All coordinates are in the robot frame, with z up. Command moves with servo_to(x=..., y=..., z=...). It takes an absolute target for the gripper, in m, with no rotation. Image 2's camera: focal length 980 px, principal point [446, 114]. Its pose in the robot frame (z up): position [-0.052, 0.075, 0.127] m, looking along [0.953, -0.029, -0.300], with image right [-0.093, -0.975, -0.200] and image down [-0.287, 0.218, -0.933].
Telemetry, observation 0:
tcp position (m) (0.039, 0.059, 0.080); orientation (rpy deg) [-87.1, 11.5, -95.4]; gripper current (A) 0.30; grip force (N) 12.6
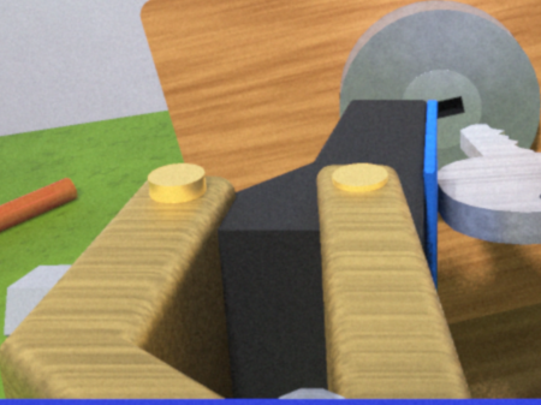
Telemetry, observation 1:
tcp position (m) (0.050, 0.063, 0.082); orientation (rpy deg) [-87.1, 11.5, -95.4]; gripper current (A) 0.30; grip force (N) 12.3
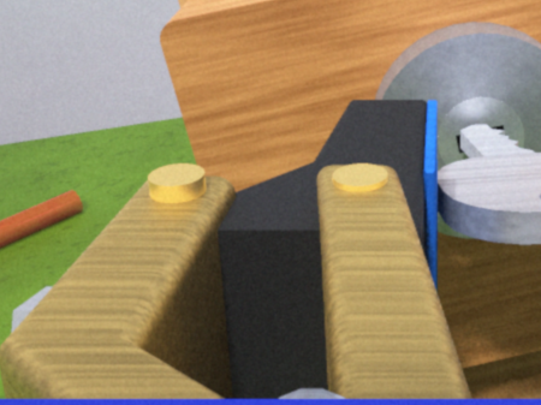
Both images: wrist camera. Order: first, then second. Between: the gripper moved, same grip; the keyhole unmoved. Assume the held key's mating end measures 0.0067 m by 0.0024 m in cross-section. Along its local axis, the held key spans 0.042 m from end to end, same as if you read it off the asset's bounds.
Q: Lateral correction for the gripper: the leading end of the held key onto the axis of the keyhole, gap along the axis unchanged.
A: servo_to(x=0.050, y=0.063, z=0.080)
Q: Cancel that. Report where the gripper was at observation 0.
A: (0.039, 0.059, 0.080)
